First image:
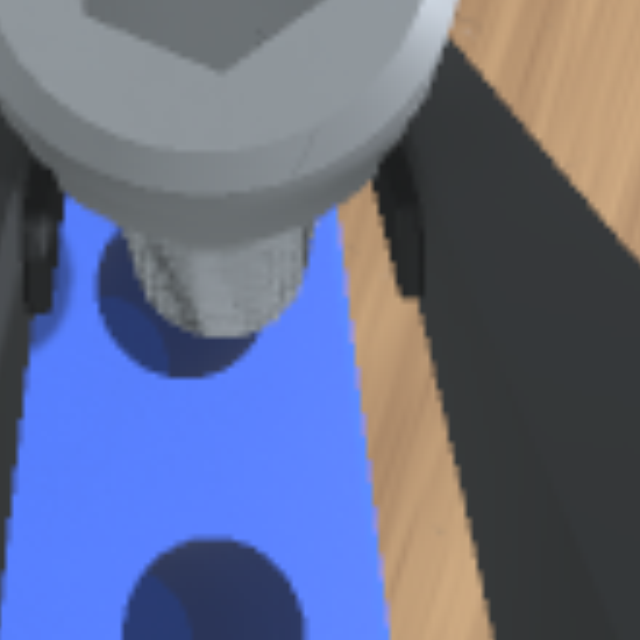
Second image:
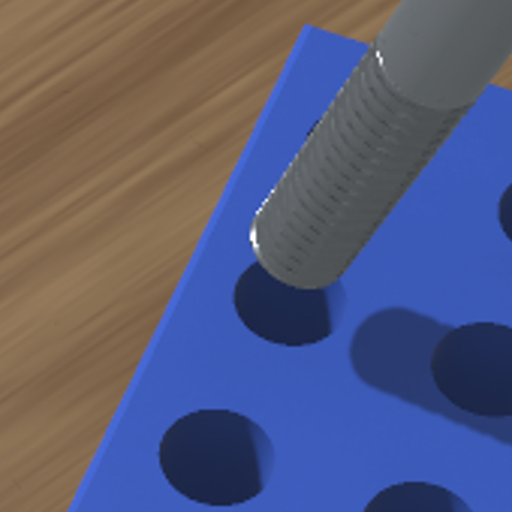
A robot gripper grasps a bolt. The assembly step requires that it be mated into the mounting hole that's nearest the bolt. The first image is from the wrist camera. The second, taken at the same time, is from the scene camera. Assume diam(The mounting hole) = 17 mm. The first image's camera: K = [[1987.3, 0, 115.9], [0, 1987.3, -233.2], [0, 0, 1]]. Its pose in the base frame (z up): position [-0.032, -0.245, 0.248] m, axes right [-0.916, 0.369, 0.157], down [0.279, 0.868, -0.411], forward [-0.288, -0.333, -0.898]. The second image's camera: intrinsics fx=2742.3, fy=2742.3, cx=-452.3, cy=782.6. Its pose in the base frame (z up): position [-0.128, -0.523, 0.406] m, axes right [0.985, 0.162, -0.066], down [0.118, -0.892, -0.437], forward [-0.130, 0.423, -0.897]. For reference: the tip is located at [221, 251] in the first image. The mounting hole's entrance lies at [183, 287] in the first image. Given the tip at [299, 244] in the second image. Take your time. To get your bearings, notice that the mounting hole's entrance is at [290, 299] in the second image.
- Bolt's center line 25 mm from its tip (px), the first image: [218, 198]
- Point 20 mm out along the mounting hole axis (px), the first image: [226, 247]
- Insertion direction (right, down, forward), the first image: [-0.16, 0.41, 0.90]
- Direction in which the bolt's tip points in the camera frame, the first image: [0.06, 0.39, 0.92]
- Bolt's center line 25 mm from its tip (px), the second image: [368, 148]
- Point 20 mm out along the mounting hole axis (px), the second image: [314, 217]
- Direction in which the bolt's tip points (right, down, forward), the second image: [-0.13, 0.35, 0.93]
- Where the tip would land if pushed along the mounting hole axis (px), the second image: [282, 301]
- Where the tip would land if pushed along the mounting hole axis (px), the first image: [191, 279]

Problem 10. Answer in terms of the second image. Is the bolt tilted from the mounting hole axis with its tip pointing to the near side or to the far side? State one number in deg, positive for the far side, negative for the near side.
1

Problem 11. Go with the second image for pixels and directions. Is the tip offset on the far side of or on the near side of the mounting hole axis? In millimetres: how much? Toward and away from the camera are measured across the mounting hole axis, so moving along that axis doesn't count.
0.7 mm to the near side

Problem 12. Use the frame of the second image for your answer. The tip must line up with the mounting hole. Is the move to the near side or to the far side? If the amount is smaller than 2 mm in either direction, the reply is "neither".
neither

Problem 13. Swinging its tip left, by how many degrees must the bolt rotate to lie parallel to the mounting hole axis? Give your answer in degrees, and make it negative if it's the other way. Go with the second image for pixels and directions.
-12

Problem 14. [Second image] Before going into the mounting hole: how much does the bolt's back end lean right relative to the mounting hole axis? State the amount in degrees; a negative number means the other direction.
12

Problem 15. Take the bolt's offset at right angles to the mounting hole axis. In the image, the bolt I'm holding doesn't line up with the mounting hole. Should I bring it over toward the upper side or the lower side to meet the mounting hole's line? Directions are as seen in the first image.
lower

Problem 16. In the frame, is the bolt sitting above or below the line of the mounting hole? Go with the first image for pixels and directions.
Above
